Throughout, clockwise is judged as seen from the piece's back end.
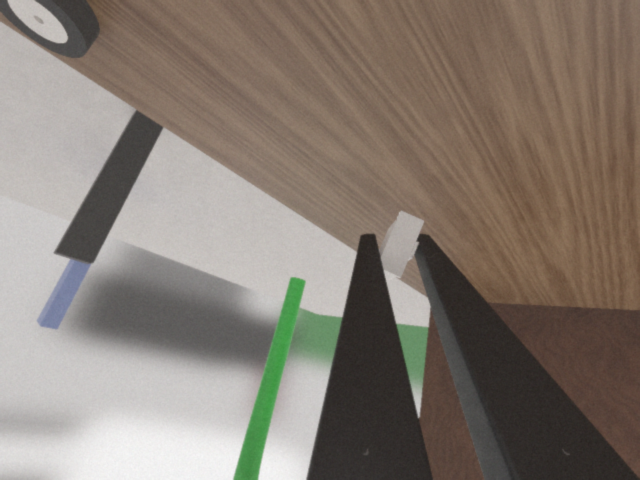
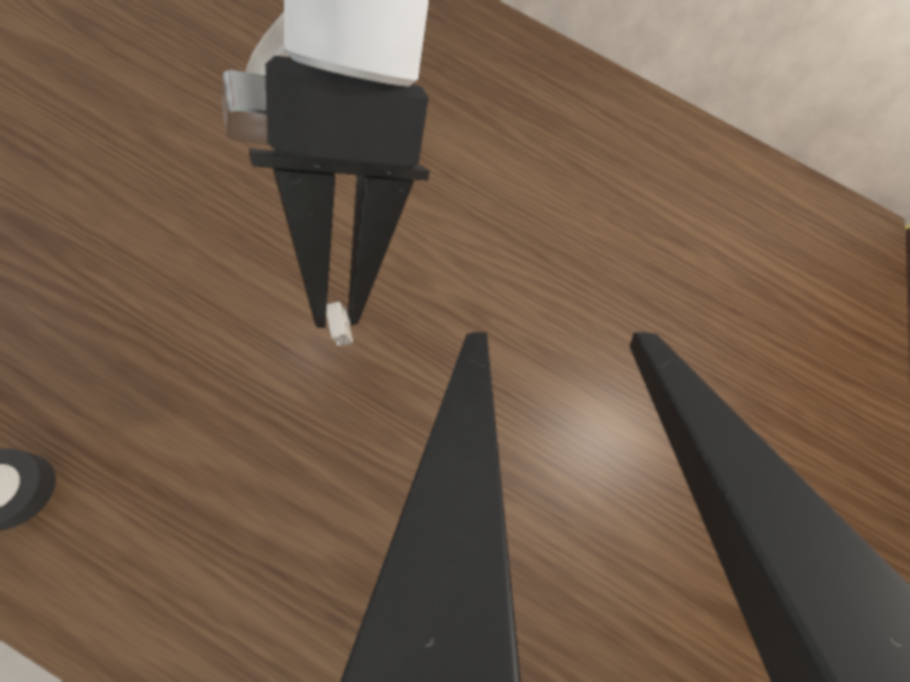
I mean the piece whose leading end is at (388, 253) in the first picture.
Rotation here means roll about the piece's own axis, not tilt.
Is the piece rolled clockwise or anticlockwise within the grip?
clockwise
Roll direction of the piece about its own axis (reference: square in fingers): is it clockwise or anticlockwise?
clockwise
